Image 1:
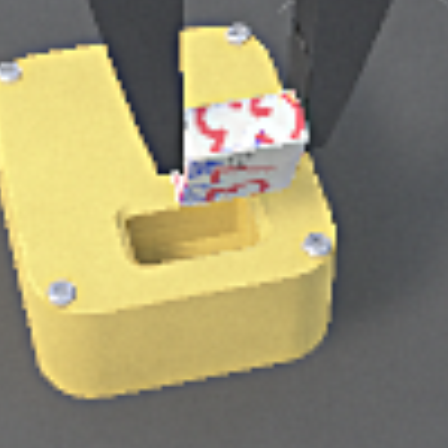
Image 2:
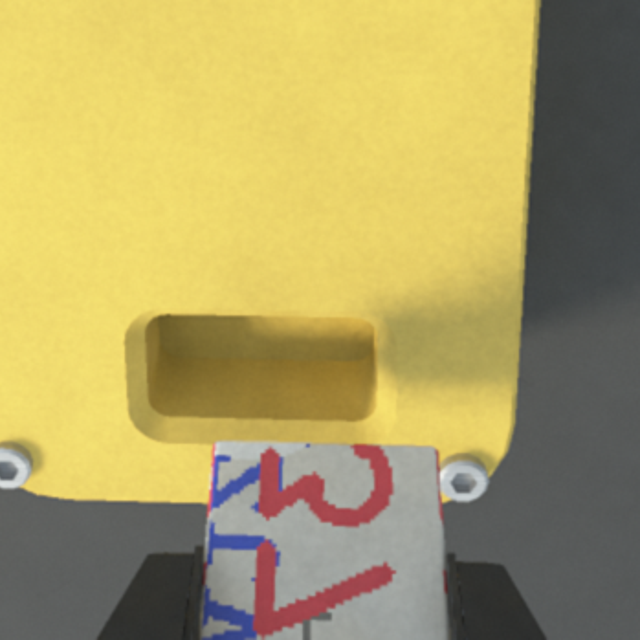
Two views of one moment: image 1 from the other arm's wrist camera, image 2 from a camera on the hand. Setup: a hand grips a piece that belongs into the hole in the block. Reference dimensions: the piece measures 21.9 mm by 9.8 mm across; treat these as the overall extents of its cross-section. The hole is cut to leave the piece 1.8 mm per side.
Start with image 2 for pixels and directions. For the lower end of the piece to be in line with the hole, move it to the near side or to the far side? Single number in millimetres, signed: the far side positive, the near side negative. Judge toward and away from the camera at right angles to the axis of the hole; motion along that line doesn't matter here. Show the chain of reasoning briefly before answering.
Image 2: leading end at (324, 466), hole at (260, 379)
Image 1: leading end at (229, 175), hole at (192, 224)
Let g be the gap along the axis, d the offset away from image 2's camera, and s the offset to the right in image 2
s ≈ 7.0 mm
In image 2 it looks 7.7 mm out along the axis: 0.58 g + 0.81 d - 0.03 s = 7.7
In image 1 it looks 9.4 mm out along the axis: 0.65 g - 0.74 d + 0.15 s = 9.4
Solving: g = 13.2 mm, d = 0.3 mm
Final answer: -0.3

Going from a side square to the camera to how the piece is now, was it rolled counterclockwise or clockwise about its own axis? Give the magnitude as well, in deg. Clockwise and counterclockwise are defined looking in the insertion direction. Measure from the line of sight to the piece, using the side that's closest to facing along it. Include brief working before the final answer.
Across its leading end, its midline runs from (220, 463) to (430, 469)
Square to the camera, that would run from (220, 463) to (430, 469)
So it's rolled about 0°
Final answer: 0 degrees

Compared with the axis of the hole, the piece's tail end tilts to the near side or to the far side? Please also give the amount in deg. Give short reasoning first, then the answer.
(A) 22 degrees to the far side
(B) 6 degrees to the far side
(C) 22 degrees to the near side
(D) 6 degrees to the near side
If it were straight, the piece would be seen about 39° from end-on
It's seen about 61° from end-on
Its tail end leans 61 - 39 = 22° to the far side, so its leading end points to the near side
Final answer: A

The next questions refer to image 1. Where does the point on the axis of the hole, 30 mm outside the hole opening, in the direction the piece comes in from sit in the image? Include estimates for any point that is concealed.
(193, 117)

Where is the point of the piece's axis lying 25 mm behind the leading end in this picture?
(244, 124)

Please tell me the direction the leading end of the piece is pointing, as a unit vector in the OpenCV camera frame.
[-0.14, 0.36, 0.92]

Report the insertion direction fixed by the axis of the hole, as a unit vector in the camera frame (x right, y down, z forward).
[-0.05, 0.67, 0.74]

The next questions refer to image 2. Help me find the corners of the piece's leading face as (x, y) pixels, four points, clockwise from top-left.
(217, 439), (433, 445), (428, 491), (222, 485)

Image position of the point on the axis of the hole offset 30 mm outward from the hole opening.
(244, 586)

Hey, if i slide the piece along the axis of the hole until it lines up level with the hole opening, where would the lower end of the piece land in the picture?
(325, 385)

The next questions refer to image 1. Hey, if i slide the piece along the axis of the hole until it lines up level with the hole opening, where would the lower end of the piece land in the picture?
(228, 220)

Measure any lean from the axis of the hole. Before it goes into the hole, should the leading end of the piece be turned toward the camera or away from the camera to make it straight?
toward
